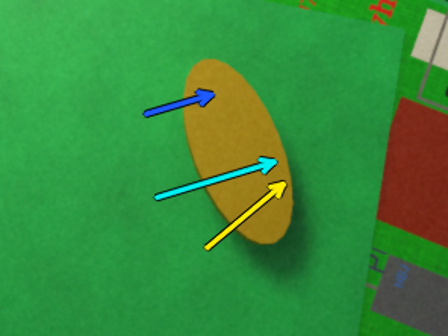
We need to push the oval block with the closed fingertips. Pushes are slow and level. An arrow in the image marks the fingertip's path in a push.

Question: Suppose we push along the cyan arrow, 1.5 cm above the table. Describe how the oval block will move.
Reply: It slides, and turns counterclockwise by about 40° (seen from above).
